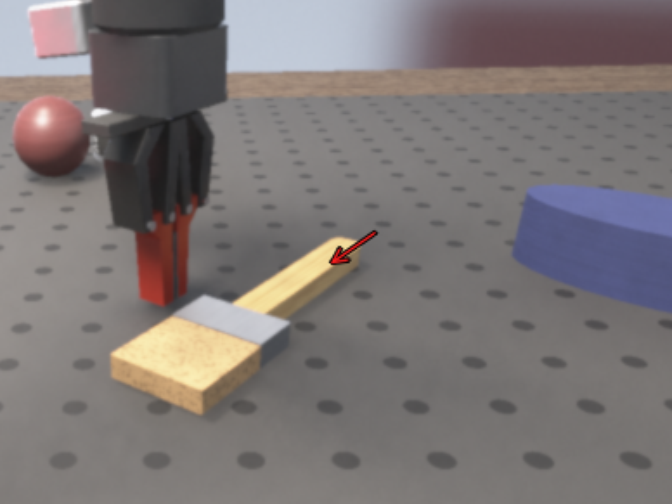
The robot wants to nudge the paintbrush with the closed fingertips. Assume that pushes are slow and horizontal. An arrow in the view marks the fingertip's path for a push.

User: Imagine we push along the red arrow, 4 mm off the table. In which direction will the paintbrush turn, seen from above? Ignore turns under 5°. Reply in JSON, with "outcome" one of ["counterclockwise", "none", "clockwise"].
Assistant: {"outcome": "none"}
